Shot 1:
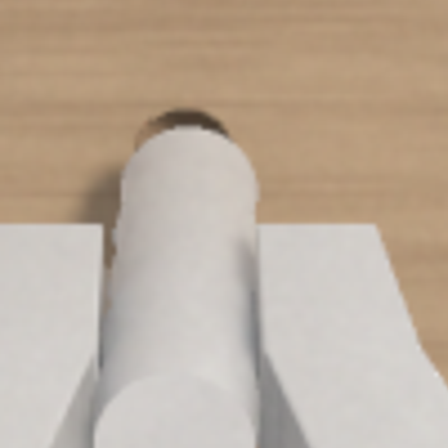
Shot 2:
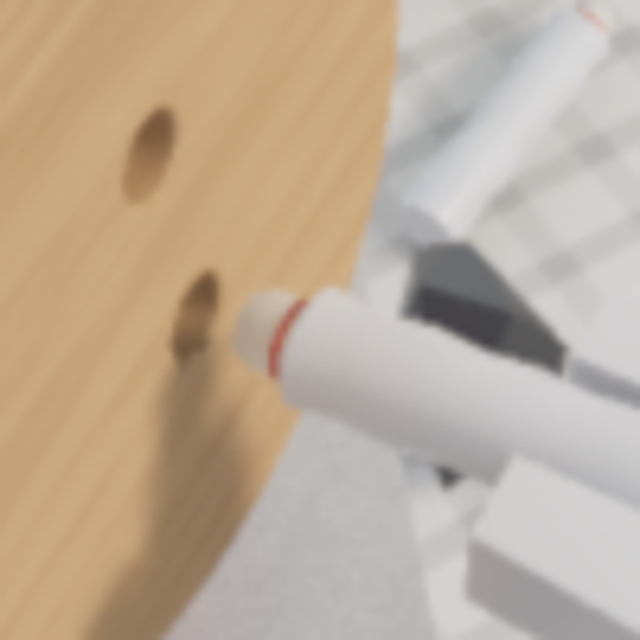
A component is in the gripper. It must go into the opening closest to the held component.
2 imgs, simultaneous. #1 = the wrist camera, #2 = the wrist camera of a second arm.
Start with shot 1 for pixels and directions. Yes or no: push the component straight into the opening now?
No. Shift the component 1 mm left and 1 mm away from the camera. Then slide it straight in.
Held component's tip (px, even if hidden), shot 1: (190, 165)
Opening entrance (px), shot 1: (183, 158)
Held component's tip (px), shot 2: (248, 323)
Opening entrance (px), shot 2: (197, 318)
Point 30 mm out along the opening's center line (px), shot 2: (461, 411)
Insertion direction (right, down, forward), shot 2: [-0.91, -0.36, 0.21]
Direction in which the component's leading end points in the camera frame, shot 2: [-0.90, -0.39, 0.19]
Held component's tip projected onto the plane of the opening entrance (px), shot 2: (198, 306)
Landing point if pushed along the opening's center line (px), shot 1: (190, 146)
